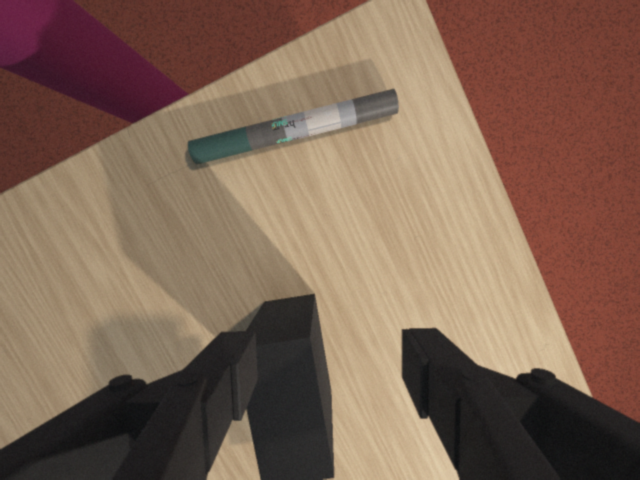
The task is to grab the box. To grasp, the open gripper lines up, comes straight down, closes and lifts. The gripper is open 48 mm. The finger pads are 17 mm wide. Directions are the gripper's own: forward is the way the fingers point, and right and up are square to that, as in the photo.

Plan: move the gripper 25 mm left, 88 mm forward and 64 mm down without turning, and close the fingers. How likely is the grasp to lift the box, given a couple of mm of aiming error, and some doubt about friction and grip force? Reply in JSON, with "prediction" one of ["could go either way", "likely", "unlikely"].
{"prediction": "could go either way"}
